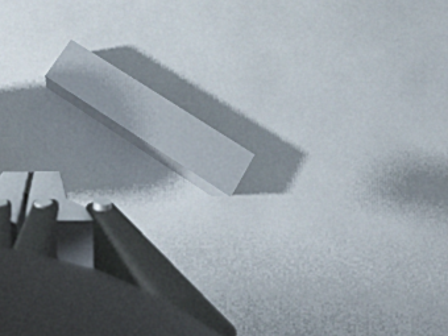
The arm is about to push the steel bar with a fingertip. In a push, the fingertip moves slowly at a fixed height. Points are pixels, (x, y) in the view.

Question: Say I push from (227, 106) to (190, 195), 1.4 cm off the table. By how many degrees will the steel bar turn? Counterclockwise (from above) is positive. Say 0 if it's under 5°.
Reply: -39
